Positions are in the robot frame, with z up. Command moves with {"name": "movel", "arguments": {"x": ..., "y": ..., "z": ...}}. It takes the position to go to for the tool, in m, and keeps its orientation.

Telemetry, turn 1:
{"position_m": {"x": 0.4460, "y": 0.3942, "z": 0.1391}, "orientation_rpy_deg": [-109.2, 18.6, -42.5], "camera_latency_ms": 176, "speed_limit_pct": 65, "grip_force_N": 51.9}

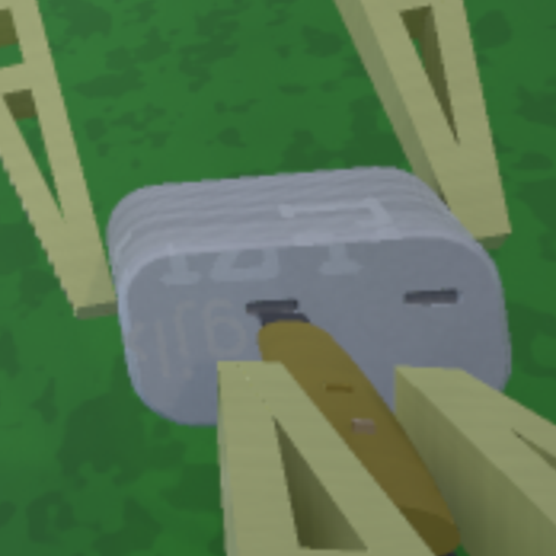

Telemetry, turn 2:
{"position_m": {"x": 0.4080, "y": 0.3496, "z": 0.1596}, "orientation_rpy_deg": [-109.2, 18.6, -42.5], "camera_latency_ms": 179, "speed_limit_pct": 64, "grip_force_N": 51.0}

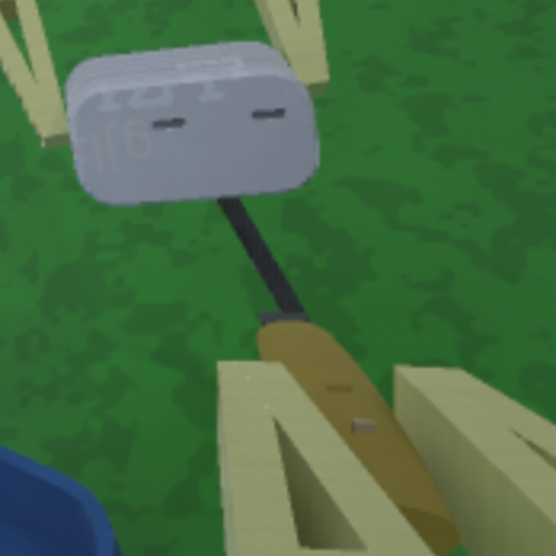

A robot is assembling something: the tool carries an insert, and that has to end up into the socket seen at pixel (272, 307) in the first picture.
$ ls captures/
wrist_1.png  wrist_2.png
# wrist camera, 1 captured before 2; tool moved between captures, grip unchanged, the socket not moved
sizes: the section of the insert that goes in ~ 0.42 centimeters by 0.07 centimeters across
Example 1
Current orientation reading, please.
[-109.2, 18.6, -42.5]

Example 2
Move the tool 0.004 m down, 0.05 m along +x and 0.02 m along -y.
{"name": "movel", "arguments": {"x": 0.4580, "y": 0.3296, "z": 0.1556}}

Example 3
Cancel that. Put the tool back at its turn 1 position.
{"name": "movel", "arguments": {"x": 0.4460, "y": 0.3942, "z": 0.1391}}
